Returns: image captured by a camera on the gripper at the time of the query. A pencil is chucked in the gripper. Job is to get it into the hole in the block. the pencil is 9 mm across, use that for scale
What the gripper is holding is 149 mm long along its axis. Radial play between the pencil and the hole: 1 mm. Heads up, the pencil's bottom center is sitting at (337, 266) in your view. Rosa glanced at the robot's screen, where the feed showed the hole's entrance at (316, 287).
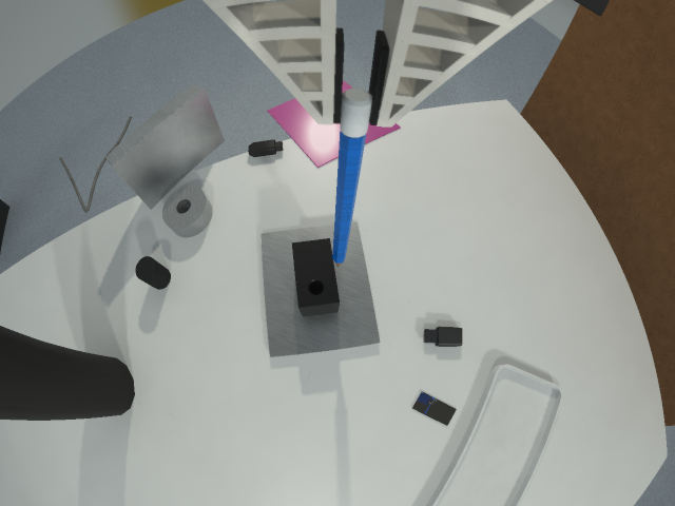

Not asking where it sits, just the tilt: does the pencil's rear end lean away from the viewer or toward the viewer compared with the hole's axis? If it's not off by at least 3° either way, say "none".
none
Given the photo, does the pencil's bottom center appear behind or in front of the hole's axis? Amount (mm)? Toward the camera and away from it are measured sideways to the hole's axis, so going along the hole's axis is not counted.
14 mm behind
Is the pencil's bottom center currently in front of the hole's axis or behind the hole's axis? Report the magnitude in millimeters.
14 mm behind
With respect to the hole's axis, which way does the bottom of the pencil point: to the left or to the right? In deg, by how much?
0.2° left
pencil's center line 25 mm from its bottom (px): (339, 253)
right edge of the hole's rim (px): (323, 287)
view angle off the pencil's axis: 19.3°
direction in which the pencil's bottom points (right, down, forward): [-0.01, 0.38, 0.93]
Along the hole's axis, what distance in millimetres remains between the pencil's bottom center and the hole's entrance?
Hard to tell at this size: probably 1 to 24 mm. A closer look would settle it.
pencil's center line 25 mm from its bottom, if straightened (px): (339, 253)
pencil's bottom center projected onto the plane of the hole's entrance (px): (337, 270)
